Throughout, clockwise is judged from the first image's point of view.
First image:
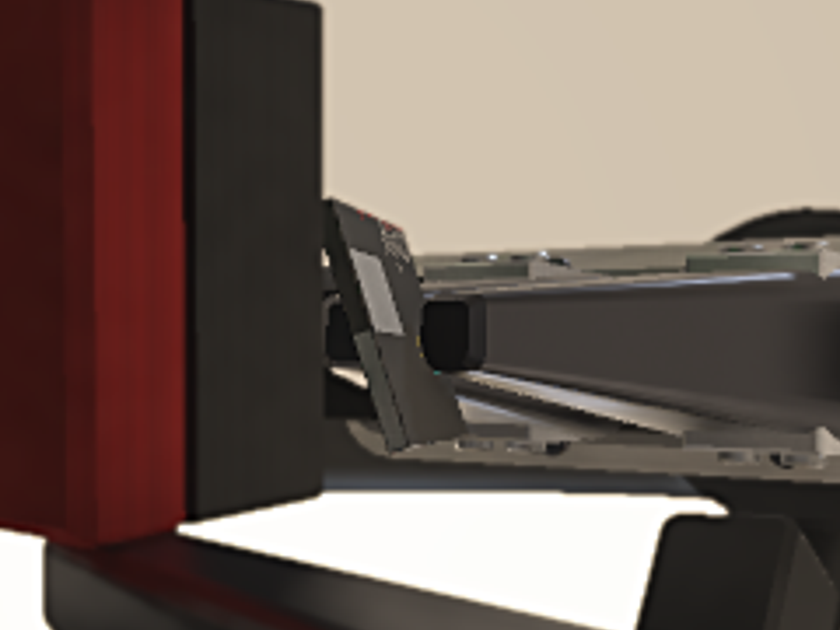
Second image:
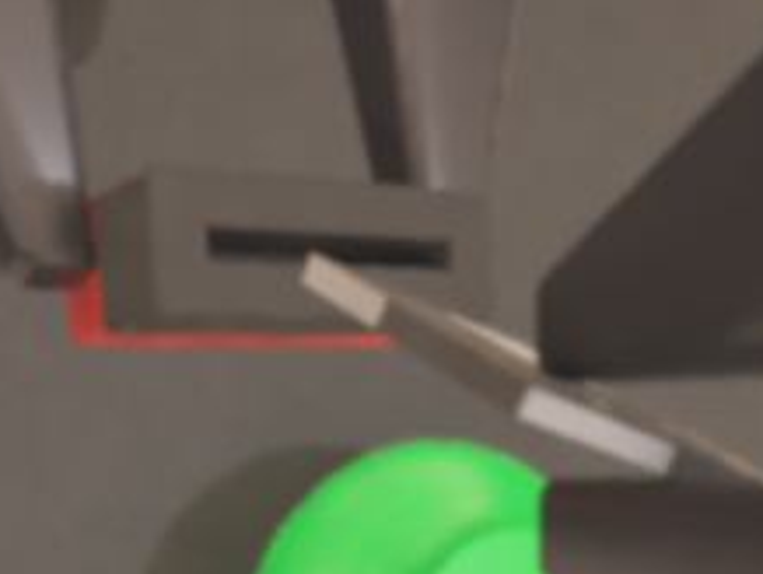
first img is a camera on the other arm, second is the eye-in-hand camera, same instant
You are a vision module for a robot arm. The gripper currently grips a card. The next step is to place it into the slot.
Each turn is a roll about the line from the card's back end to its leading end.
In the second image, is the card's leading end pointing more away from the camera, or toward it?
Away
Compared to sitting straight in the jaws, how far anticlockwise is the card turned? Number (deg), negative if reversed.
18
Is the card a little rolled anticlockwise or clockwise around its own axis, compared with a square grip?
Anticlockwise
